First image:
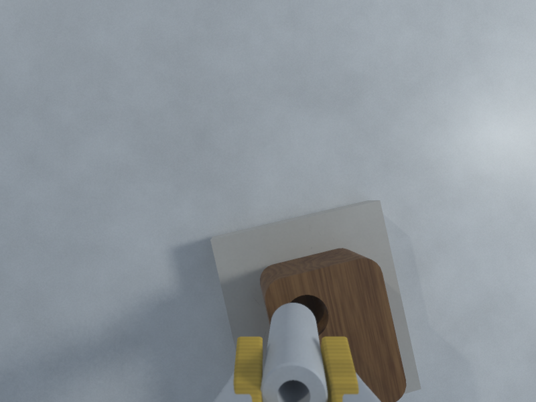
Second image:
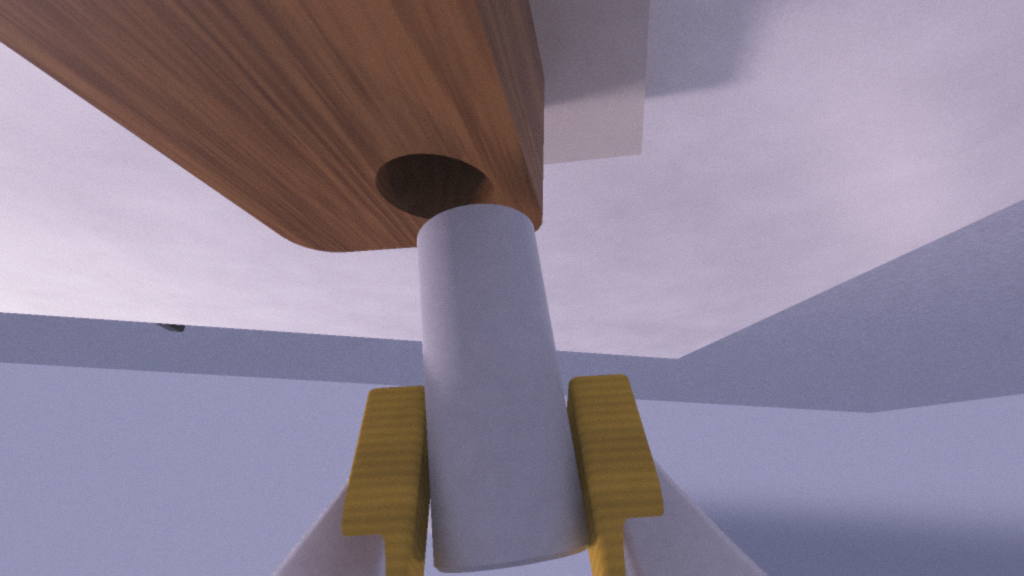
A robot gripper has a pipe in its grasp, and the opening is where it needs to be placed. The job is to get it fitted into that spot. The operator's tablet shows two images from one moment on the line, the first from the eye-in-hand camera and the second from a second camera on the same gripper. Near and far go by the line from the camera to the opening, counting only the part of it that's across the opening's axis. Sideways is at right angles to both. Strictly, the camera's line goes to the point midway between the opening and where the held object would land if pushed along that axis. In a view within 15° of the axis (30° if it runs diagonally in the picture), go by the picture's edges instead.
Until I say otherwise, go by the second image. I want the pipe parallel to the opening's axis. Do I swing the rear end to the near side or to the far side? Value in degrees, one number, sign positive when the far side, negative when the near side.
6
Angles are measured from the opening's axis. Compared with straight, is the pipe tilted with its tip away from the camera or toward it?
It's tilted with its tip away from the camera.
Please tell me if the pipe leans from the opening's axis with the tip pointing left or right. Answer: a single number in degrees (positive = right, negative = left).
-9
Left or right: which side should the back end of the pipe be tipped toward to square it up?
Left
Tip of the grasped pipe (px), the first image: [293, 325]
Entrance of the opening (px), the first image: [306, 317]
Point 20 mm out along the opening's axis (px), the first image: [317, 335]
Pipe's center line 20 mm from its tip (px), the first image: [293, 349]
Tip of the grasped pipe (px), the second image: [476, 239]
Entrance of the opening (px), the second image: [436, 191]
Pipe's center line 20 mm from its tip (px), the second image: [490, 355]
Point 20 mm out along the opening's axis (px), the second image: [423, 300]
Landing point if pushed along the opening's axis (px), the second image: [479, 192]
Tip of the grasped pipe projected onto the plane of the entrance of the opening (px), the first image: [290, 317]
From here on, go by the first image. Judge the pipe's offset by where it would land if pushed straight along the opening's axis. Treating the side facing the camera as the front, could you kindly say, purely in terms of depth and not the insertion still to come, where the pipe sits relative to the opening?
In front of it
